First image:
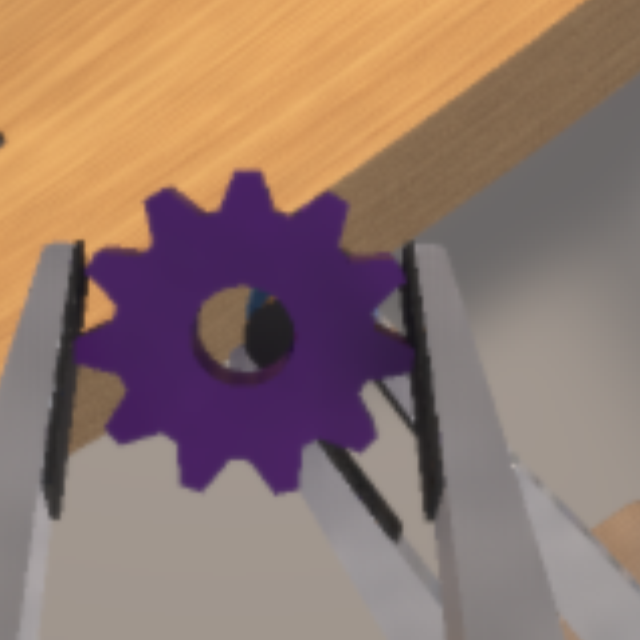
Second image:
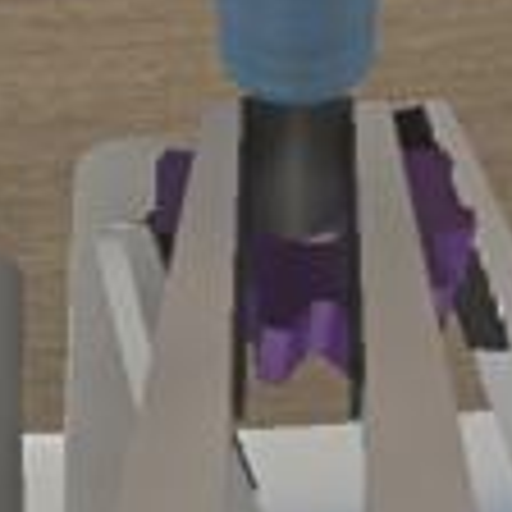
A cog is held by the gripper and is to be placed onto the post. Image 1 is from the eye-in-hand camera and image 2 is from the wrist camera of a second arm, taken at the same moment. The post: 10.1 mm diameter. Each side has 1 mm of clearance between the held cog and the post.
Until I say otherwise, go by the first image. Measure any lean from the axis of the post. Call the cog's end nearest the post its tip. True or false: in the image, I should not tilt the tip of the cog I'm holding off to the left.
True
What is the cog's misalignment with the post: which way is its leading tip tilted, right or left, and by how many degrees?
Left, 5 degrees
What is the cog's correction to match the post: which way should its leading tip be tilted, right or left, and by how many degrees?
Right, 5 degrees
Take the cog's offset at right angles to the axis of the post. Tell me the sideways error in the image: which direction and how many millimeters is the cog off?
Left, 4 mm
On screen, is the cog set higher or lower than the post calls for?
higher
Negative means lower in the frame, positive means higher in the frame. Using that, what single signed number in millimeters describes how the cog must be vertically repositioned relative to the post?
-2 mm
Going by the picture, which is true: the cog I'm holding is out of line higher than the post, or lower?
higher
